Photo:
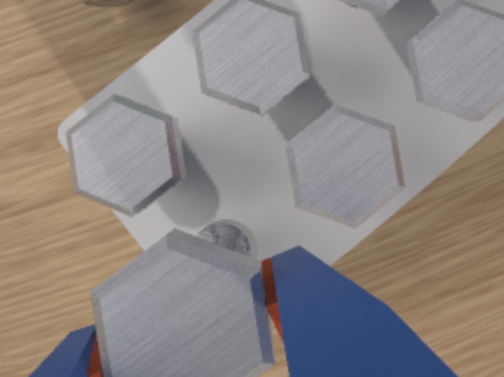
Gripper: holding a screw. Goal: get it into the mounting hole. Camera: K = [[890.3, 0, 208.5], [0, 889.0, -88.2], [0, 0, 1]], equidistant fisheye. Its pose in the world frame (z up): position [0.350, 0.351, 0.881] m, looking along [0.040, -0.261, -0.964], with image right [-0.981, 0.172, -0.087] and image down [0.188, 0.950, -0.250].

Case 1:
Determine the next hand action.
Move the screw 0.5 mm right and 0.6 mm down in the image. Then push it straight in.
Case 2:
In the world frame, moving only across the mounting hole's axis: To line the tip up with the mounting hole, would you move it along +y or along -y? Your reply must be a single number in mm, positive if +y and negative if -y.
0.7
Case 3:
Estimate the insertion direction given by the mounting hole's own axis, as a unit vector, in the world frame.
[0.00, 0.00, -1.00]
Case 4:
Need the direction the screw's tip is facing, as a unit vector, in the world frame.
[0.02, 0.01, -1.00]
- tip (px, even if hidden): [221, 253]
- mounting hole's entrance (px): [226, 250]
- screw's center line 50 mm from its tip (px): [206, 281]
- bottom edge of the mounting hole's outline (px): [226, 280]
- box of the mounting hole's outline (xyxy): [194, 219, 258, 280]
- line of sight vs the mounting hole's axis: 8 deg
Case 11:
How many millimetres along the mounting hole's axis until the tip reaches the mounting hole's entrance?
Can't tell exactly from nearly end-on: roughly 5 to 30 mm. A look from the side would settle it.
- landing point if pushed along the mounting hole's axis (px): [224, 247]
